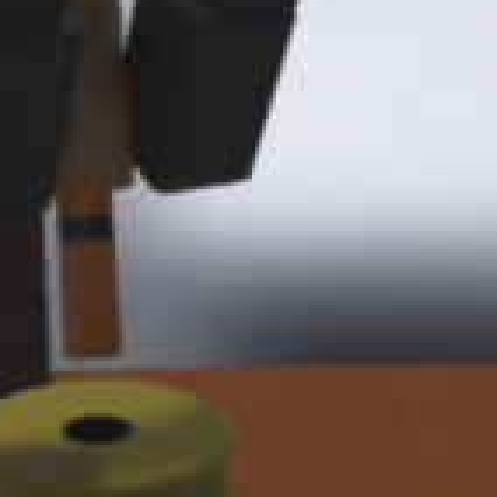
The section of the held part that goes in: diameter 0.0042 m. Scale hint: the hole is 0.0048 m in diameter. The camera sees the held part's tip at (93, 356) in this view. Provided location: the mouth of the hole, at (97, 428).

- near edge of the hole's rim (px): (97, 443)
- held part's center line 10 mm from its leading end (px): (85, 214)
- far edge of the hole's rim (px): (97, 415)
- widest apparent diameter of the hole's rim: 67 px
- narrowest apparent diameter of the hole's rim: 28 px
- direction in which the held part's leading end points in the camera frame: [0.07, 0.94, -0.32]

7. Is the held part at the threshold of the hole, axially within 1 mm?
no
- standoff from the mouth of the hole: 0.0053 m
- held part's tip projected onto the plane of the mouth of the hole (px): (95, 429)
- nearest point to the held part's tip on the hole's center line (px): (95, 356)
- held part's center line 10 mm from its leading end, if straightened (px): (90, 217)

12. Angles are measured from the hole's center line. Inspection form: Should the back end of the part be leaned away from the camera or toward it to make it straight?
The back end should be leaned 25° toward the camera.

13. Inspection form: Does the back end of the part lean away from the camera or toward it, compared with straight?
The back end leans 25° away from the camera.

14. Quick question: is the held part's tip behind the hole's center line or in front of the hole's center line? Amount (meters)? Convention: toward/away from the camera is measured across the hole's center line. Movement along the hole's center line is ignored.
0.0001 m in front
